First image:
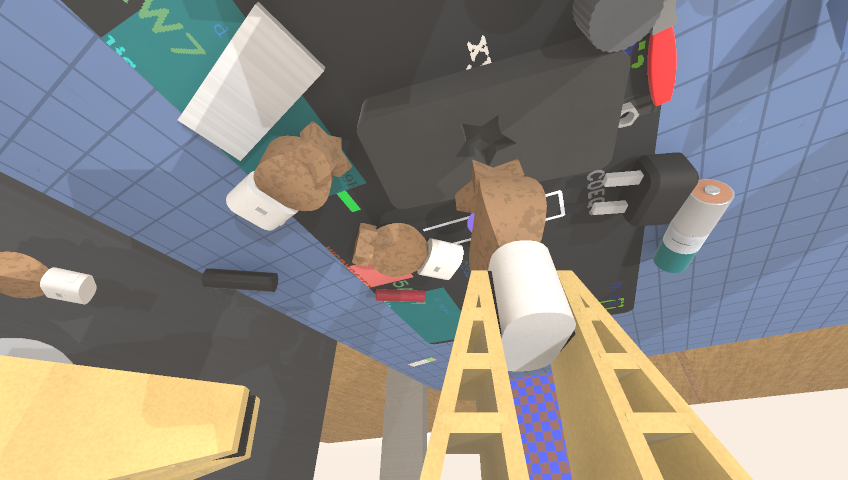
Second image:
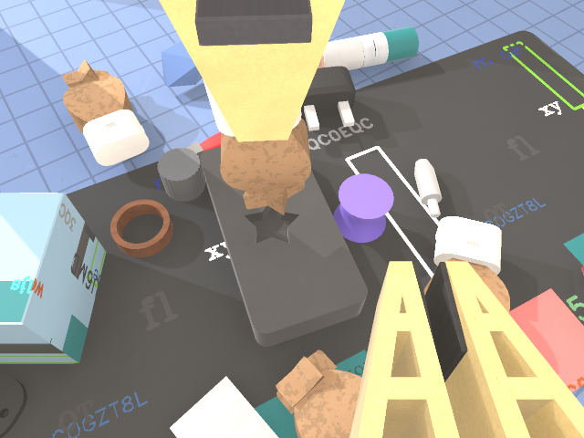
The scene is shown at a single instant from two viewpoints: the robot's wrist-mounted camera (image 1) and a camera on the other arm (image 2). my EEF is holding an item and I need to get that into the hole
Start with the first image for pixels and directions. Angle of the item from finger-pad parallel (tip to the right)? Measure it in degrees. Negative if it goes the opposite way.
0

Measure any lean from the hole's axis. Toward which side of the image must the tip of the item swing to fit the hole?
Right

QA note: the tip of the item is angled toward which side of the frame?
Left

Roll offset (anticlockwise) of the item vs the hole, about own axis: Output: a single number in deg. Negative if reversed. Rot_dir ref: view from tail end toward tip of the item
-16

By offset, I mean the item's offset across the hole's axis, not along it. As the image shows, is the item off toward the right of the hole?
No

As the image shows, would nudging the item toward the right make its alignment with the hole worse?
No

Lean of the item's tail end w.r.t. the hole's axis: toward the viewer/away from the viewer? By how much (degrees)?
Toward, 5 degrees

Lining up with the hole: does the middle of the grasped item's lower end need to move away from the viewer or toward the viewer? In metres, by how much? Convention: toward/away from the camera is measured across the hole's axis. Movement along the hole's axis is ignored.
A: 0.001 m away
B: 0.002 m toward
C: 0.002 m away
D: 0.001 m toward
D

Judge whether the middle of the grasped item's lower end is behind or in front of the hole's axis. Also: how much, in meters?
Behind, 0.001 m
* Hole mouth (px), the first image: (484, 142)
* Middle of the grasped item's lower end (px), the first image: (490, 184)
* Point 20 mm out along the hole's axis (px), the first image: (489, 169)
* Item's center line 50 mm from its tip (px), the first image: (515, 283)
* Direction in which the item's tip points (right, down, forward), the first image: [-0.01, -0.71, 0.70]
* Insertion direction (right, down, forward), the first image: [0.00, -0.77, 0.64]
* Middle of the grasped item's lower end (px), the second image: (272, 191)
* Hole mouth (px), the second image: (271, 222)
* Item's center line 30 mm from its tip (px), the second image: (264, 148)
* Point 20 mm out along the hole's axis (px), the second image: (270, 200)
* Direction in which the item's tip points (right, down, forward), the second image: [0.07, 0.53, 0.84]
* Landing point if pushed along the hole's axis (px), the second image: (273, 223)
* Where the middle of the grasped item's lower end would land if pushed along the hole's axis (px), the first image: (482, 143)

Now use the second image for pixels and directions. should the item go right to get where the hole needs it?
no
